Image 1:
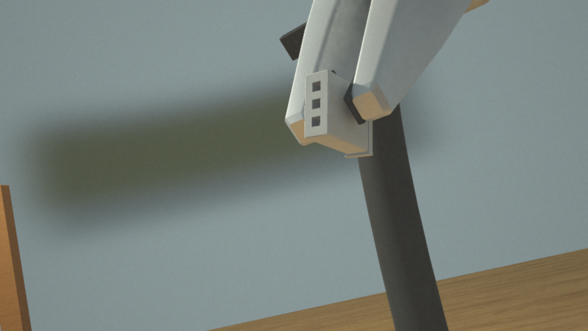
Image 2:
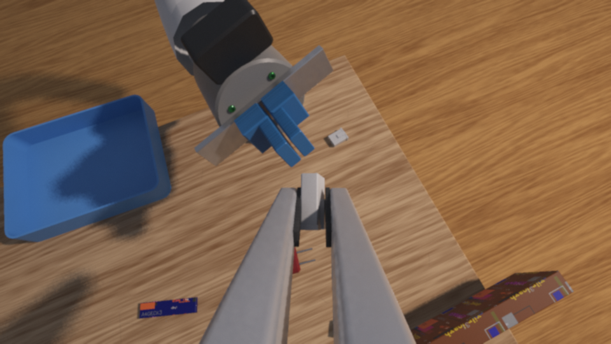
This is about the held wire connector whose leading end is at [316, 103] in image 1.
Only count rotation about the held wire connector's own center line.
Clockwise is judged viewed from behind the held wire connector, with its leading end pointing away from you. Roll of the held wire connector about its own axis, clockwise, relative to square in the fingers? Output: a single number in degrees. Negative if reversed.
-10.7
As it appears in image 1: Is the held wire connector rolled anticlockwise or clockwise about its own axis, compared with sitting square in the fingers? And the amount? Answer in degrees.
10.7° clockwise
